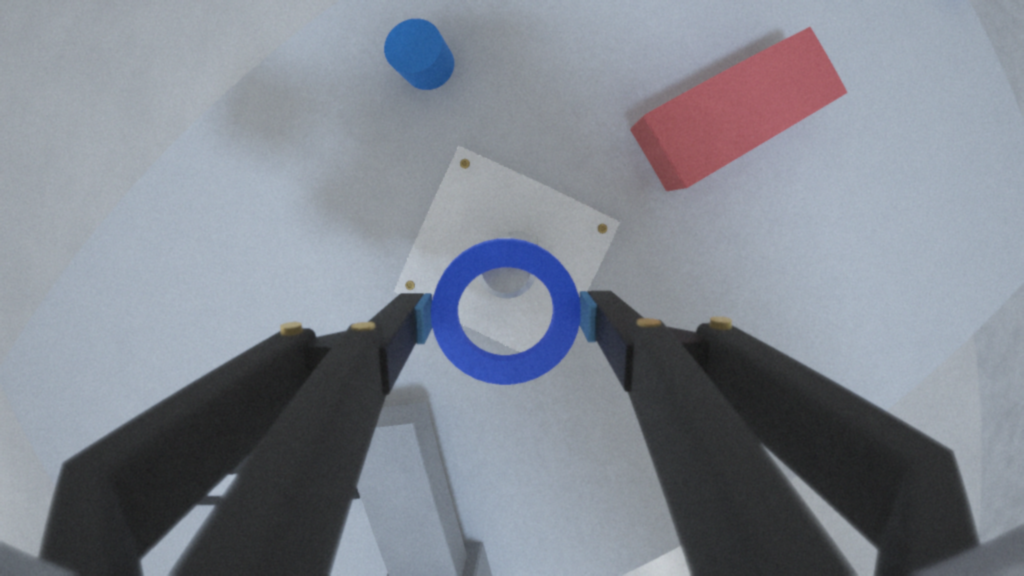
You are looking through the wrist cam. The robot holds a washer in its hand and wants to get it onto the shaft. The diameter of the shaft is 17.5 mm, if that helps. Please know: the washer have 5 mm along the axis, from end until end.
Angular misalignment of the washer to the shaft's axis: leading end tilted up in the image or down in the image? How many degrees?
Up, 5 degrees

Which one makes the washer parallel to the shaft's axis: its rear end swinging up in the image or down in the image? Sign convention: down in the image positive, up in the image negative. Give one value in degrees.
-5

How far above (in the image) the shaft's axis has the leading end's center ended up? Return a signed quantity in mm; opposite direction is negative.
-11.0

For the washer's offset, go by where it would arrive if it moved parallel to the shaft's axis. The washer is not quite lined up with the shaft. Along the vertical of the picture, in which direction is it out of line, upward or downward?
Downward

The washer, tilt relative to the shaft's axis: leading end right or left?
Left

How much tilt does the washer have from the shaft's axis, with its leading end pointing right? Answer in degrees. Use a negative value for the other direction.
-6

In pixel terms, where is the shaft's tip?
[506, 268]

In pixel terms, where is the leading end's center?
[505, 310]

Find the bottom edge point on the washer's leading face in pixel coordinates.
[505, 377]

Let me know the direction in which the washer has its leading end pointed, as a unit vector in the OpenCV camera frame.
[-0.04, -0.22, 0.97]

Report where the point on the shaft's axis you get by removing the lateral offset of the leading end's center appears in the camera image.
[504, 270]

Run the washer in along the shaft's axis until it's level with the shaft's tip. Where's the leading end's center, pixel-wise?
[506, 307]
